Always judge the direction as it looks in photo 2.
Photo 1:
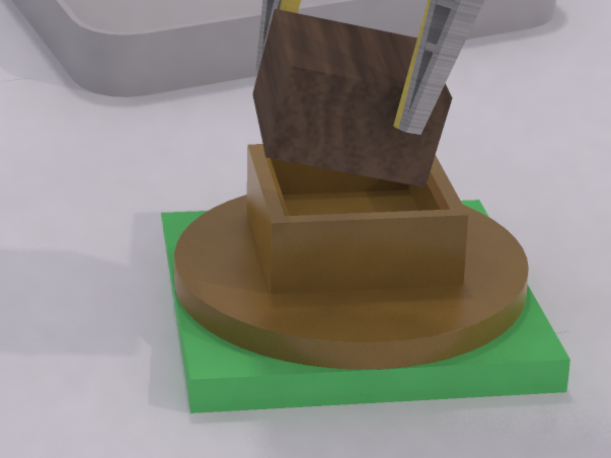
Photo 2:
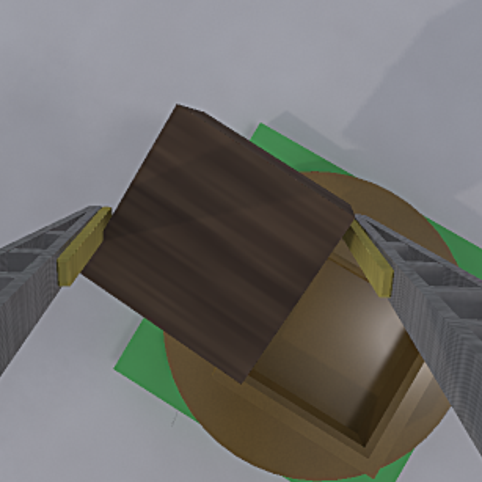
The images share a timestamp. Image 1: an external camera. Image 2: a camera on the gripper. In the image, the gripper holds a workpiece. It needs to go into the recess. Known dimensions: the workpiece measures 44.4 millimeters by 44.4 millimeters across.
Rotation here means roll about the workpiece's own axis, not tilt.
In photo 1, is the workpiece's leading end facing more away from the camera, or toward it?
away

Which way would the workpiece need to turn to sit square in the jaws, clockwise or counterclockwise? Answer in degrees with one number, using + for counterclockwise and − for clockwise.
30

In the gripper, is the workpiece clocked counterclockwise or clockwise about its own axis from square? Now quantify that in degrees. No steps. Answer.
30 degrees clockwise
